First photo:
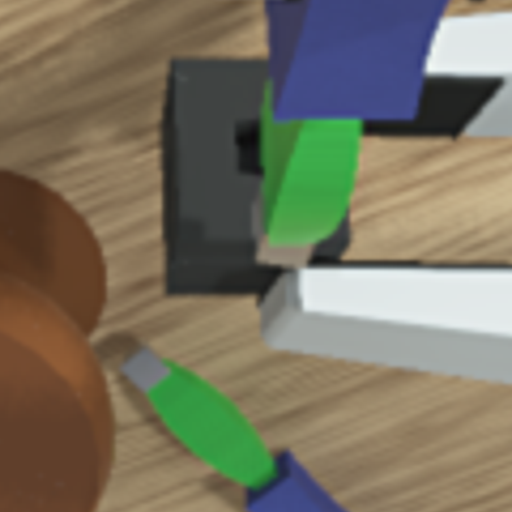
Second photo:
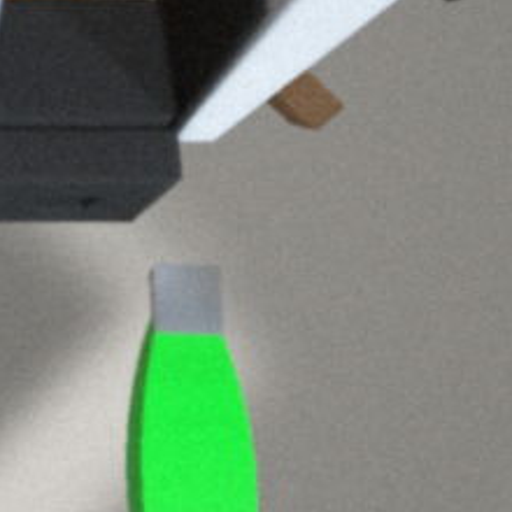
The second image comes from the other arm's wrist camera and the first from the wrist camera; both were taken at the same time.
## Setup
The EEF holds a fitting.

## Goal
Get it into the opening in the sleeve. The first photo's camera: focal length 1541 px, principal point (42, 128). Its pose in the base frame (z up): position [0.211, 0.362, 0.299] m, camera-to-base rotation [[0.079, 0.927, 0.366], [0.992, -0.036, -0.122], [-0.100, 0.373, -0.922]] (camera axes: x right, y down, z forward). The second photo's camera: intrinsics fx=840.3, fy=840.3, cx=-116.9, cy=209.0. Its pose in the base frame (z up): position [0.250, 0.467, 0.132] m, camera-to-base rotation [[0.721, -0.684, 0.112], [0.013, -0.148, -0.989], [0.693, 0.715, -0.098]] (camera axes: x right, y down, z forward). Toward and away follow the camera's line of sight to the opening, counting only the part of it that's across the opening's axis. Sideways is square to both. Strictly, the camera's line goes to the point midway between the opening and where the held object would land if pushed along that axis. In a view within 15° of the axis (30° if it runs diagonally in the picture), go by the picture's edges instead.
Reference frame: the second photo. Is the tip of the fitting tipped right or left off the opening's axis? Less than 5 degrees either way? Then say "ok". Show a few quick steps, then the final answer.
Tip at (179, 267)
20 mm back along its center line: (187, 440)
If it were straight, that would be at (195, 440)
The difference has a component of 8.0 px left
At about 9.29 px/mm, that's 8.0 / 9.29 = 0.9 mm
Its back end leans asin(0.9 / 20) = 3° that way, so its tip points right
Answer: ok
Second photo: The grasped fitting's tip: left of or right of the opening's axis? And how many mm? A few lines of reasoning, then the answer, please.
Tip at (179, 267), opening at (64, 204)
Gap along the axis ≈ 8.0 mm
Pushed straight in, it lands at (173, 203)
Its miss has a component of 109.1 px right
Scale that way ≈ 8.47 px/mm
Offset = 109.1 / 8.47 = 12.9 mm
Answer: right, 12.9 mm
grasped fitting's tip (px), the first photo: (278, 235)
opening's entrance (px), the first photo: (258, 145)
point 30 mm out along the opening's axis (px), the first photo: (294, 30)
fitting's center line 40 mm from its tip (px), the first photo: (331, 64)
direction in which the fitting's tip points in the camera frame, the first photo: [0.03, 0.41, 0.91]
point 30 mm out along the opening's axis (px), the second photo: (78, 458)
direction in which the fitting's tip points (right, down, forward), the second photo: [0.04, -0.97, 0.24]
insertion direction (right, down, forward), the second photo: [0.00, -0.97, 0.26]
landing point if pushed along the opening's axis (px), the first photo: (269, 258)
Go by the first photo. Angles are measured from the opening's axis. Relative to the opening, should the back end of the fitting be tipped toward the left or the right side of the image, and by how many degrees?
Toward the right side, 2 degrees
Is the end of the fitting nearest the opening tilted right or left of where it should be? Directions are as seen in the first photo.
right
